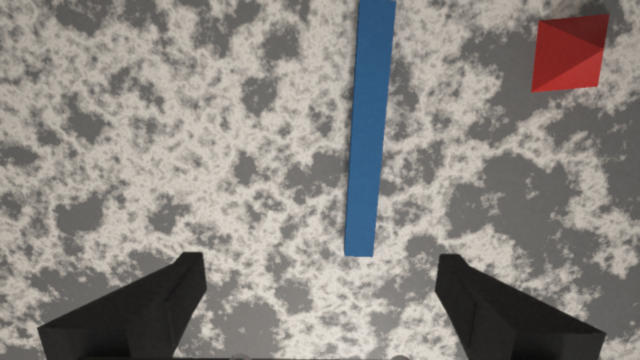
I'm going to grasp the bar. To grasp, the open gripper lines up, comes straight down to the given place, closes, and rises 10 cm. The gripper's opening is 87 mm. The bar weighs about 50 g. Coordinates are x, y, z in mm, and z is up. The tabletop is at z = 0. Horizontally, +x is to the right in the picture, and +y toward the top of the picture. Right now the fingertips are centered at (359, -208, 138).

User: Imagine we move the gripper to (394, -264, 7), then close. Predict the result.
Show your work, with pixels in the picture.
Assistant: Open fingertips: (311, 241) and (414, 242)
Their height above the table: 7 mm
Way in: clear.
The fingers overlap it by 6 mm from their tips.
Width at the pads: 23 mm
Once gripped, the pads press on it head-on.
Weight: about 50 g
Center of mass: (366, 142), 84 mm horizontally from the middle of where it's gripped
The pads can hold that.
Answer: It's held firmly, and lifts cleanly.
